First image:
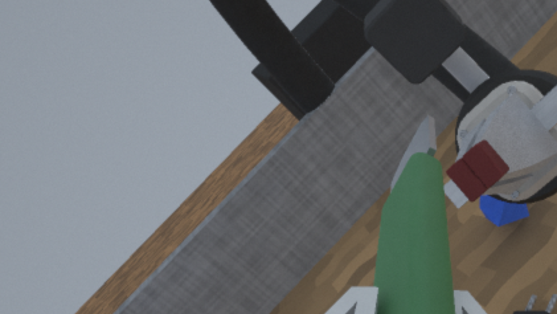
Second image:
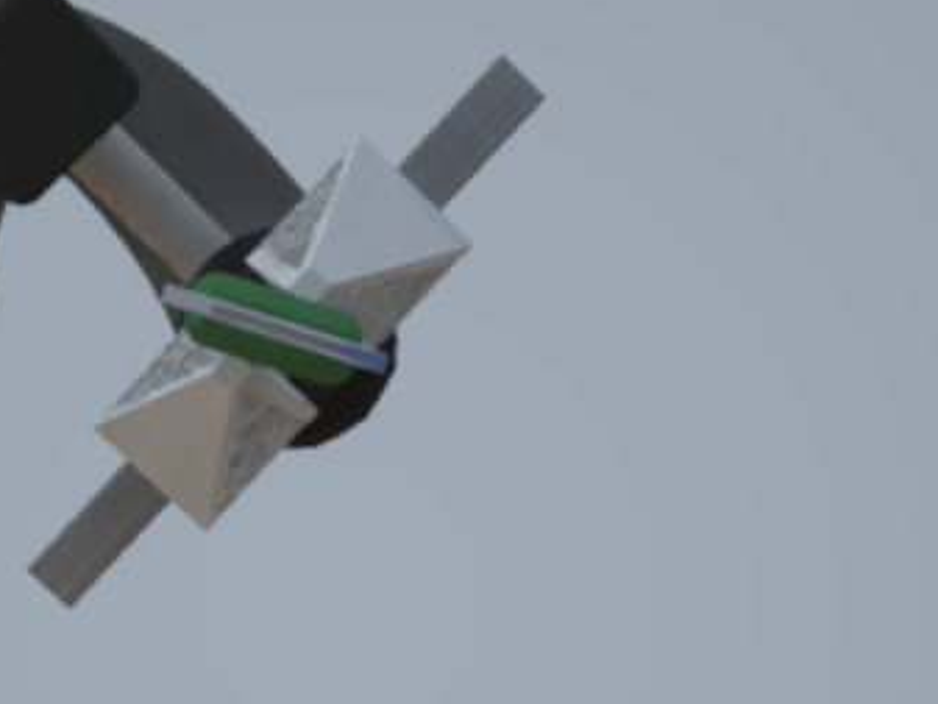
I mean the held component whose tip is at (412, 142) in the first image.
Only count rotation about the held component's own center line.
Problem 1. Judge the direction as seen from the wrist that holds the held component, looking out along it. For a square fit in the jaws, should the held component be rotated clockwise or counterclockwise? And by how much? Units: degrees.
counterclockwise, 26 degrees
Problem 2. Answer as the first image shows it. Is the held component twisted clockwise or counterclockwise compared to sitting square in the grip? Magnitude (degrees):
clockwise, 26 degrees
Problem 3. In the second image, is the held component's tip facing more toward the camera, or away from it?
toward
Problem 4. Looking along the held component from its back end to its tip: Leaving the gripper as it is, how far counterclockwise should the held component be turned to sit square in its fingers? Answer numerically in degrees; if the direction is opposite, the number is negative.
26
